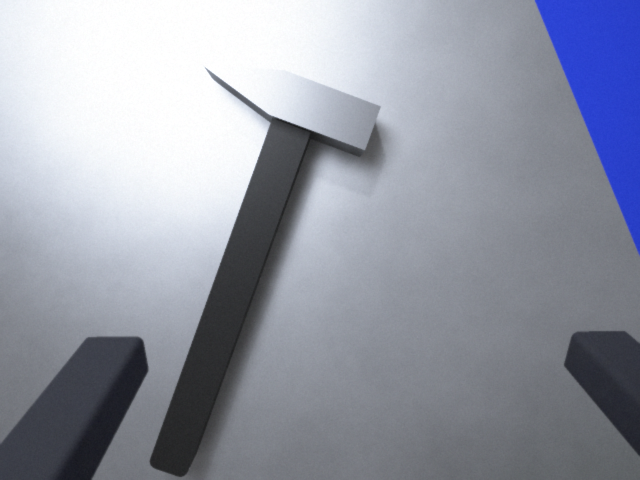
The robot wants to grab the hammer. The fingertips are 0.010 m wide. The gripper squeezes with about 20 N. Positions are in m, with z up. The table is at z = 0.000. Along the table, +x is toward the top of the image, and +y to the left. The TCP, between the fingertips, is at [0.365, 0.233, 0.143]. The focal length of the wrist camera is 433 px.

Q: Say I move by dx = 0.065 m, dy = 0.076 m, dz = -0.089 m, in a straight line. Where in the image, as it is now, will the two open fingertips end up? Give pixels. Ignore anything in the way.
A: [40, 131] and [260, 131]

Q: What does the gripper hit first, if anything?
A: Nothing

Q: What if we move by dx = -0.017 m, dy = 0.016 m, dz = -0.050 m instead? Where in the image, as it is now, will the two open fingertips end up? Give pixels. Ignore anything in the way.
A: [157, 358] and [427, 354]

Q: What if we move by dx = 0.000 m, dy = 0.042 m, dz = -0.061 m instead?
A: [95, 300] and [349, 297]

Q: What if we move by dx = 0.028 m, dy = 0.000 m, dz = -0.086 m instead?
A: [226, 220] and [444, 219]
